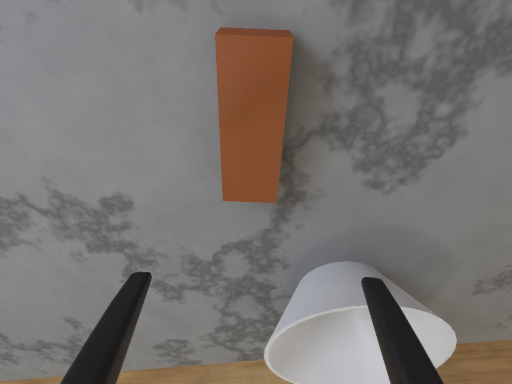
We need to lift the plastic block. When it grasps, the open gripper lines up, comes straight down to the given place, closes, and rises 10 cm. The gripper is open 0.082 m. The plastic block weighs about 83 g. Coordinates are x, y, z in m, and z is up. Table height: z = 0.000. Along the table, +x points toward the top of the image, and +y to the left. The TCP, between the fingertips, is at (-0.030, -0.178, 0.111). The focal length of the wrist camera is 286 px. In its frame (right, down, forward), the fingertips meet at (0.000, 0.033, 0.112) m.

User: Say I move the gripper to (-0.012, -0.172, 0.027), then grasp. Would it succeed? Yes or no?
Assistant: No

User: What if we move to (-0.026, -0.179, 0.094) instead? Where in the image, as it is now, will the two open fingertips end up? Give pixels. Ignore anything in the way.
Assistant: (165, 234) and (356, 239)

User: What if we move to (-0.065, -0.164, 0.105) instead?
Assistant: (143, 308) and (313, 312)
